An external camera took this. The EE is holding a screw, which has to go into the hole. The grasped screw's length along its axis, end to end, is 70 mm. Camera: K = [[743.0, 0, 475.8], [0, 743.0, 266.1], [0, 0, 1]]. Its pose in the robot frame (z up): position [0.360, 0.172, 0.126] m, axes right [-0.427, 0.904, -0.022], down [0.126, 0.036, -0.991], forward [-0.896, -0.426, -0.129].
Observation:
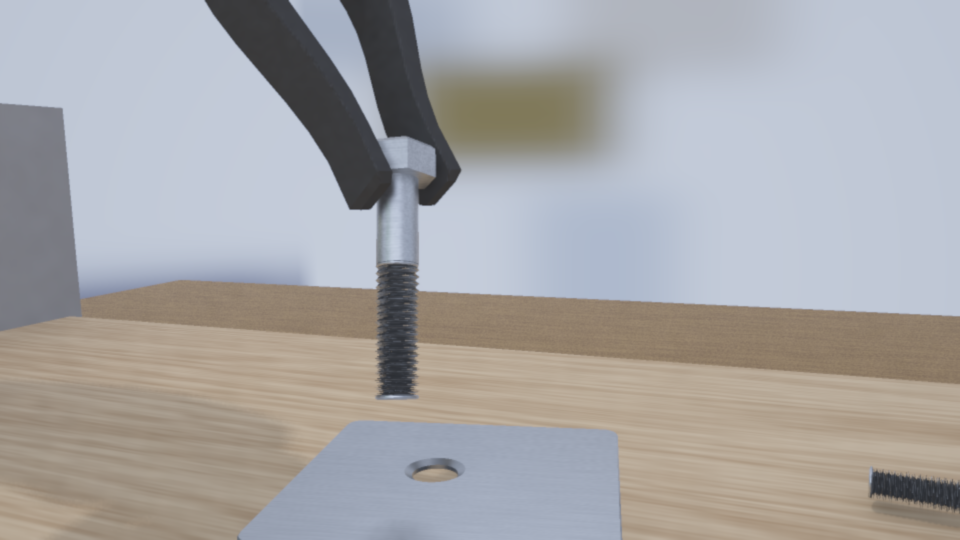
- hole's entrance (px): (434, 469)
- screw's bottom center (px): (397, 399)
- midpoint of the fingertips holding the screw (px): (409, 195)
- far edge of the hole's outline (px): (434, 460)
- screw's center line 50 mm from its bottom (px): (397, 215)
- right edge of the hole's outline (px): (458, 468)
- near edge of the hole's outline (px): (435, 479)
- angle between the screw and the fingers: 26°
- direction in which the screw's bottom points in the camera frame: [0.02, 0.98, -0.21]
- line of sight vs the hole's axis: 67°
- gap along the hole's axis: 21.8 mm
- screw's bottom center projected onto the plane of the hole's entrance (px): (399, 478)
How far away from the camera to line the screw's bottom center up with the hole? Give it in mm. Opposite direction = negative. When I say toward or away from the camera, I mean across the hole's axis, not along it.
4.5
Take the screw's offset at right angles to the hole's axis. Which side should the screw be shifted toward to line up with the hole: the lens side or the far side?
the far side
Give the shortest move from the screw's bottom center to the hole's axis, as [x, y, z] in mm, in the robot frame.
[-8.7, 5.9, 0.0]
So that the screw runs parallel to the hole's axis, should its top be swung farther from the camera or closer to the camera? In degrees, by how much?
closer, 19°
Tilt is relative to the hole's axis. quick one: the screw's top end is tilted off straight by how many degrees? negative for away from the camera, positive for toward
-19°
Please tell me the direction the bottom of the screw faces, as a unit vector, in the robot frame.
[0.30, 0.14, -0.94]
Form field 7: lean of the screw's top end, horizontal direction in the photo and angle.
Right, 2°
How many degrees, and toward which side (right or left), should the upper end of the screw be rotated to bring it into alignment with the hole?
2° to the left
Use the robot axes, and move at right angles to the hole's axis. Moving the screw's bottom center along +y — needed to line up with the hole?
yes
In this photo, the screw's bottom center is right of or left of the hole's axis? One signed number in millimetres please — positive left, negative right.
9.5
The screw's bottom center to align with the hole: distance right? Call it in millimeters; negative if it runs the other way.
9.5
